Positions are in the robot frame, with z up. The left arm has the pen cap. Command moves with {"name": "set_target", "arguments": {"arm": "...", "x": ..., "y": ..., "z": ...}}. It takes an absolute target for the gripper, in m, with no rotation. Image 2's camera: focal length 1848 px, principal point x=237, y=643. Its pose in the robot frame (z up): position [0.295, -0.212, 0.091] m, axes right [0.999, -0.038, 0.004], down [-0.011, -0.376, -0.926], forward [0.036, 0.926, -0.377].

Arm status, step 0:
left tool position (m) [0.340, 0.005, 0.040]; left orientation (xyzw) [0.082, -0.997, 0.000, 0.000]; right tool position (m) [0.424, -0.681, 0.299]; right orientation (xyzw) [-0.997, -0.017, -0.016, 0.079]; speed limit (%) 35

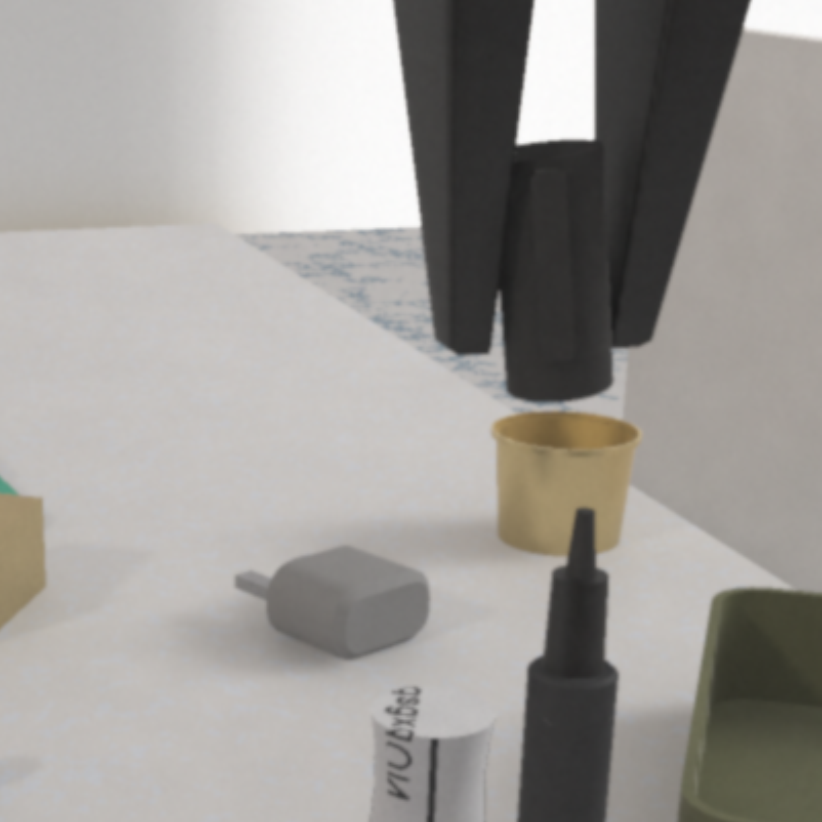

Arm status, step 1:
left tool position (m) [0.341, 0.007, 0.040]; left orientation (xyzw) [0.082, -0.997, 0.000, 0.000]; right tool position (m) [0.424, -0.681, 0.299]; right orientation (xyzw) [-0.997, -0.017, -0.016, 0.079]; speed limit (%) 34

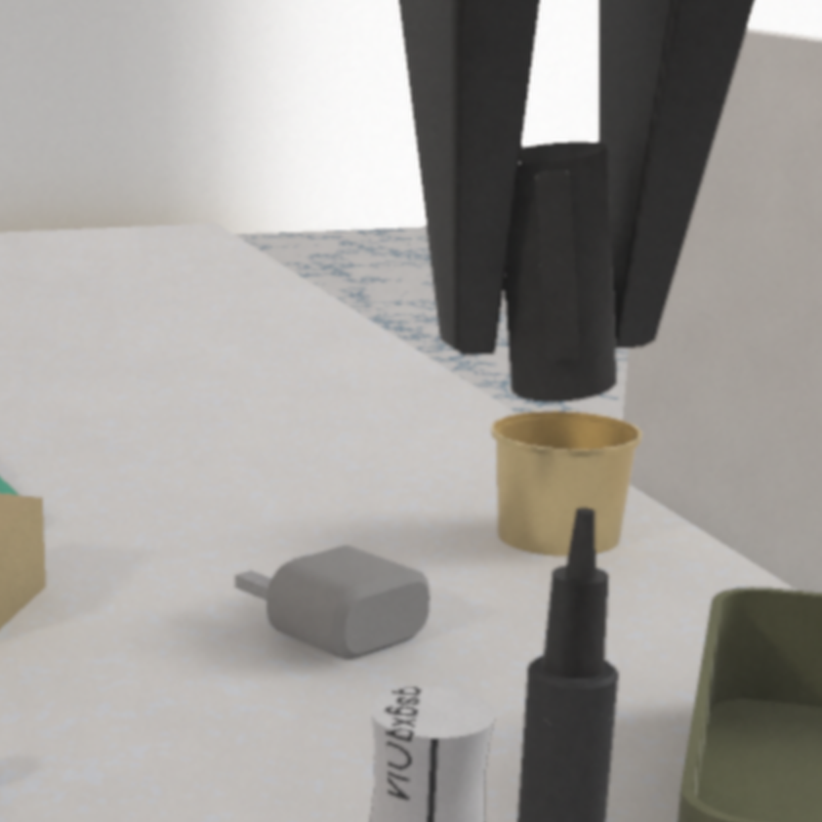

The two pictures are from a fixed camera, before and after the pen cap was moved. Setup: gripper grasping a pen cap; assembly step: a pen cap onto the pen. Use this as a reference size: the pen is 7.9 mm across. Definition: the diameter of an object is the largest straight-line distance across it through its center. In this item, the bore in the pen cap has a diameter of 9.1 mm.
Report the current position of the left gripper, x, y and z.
[0.341, 0.007, 0.040]
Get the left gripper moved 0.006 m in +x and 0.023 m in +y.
{"name": "set_target", "arguments": {"arm": "left", "x": 0.347, "y": 0.030, "z": 0.040}}
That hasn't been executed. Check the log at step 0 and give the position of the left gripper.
[0.340, 0.005, 0.040]
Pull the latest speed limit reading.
34%
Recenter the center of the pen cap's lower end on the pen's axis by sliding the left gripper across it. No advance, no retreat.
{"name": "set_target", "arguments": {"arm": "left", "x": 0.344, "y": 0.004, "z": 0.040}}
